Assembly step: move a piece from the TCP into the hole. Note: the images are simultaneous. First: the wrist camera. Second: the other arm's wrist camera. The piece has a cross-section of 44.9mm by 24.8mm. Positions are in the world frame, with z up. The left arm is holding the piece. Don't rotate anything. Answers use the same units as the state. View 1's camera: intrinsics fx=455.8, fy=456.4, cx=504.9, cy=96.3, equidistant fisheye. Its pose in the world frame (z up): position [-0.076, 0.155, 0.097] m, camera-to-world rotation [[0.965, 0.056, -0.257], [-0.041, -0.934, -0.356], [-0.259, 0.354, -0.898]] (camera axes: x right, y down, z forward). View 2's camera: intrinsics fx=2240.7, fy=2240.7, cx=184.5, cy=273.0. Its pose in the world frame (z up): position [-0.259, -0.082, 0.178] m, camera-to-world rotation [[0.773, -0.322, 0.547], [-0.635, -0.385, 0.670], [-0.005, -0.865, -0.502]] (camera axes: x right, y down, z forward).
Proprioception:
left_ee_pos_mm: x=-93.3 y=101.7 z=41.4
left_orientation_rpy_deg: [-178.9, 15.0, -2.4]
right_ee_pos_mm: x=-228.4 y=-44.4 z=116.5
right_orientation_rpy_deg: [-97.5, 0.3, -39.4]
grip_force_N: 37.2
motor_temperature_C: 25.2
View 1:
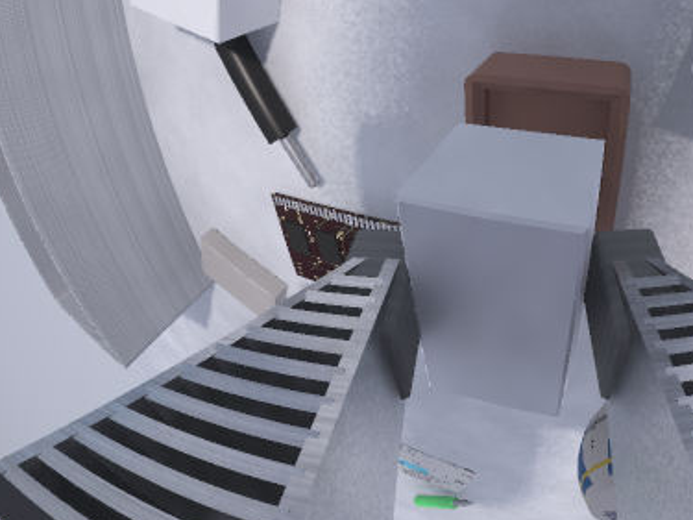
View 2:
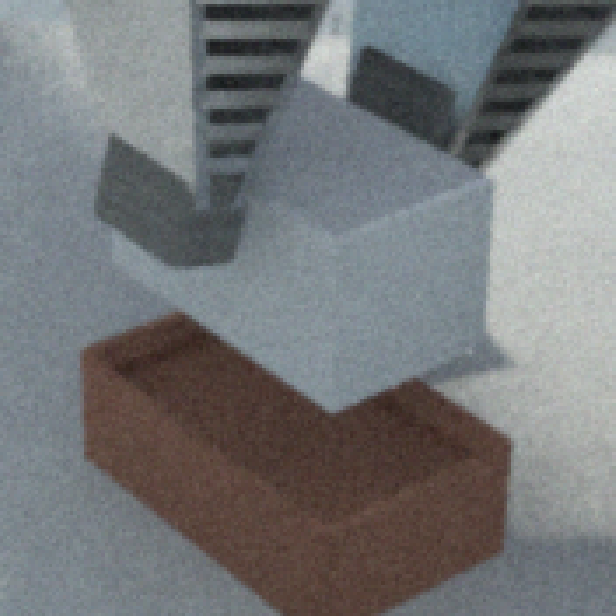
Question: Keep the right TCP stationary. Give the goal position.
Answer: x=-228.4 y=-44.4 z=116.5
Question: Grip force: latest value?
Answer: 37.2 N
